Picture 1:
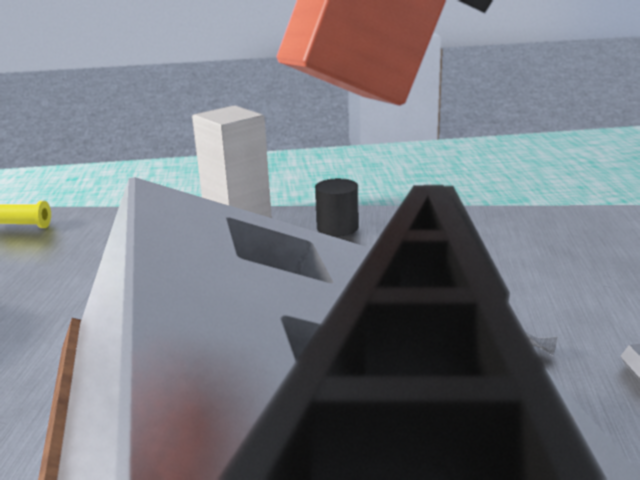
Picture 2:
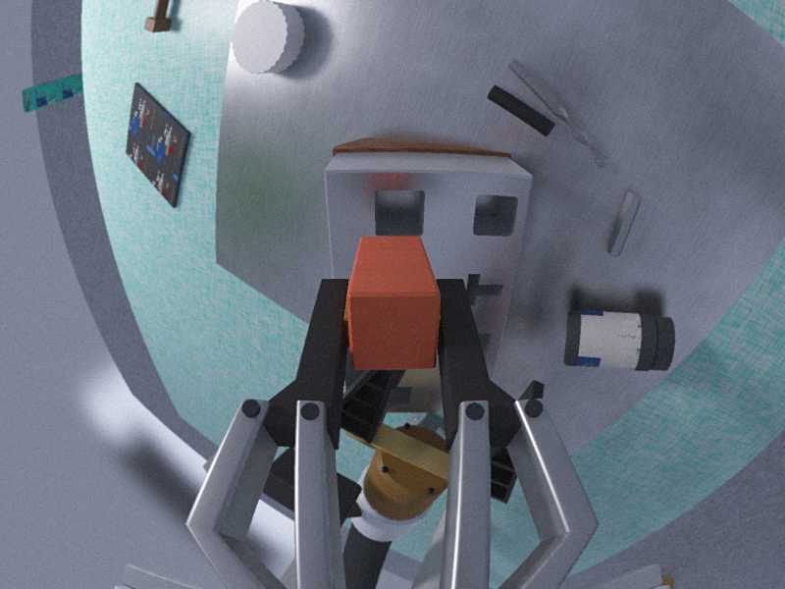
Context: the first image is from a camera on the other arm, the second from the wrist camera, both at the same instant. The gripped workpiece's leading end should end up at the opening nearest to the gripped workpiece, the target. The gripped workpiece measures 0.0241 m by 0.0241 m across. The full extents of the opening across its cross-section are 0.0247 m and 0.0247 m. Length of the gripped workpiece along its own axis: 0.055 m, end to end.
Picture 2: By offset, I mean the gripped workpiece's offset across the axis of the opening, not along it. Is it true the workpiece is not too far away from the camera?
No
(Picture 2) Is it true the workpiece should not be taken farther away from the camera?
Yes
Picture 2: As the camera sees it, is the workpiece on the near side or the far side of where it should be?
the far side
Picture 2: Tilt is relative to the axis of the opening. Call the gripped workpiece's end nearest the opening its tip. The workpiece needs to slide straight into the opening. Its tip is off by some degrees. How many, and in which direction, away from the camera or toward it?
9 degrees, away from the camera.
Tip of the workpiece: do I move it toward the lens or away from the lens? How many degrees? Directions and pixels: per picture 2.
Toward the lens, 9°
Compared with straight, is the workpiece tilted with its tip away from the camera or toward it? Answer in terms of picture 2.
It's tilted with its tip away from the camera.
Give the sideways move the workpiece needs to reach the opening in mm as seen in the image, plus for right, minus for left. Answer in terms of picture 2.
+4.4 mm
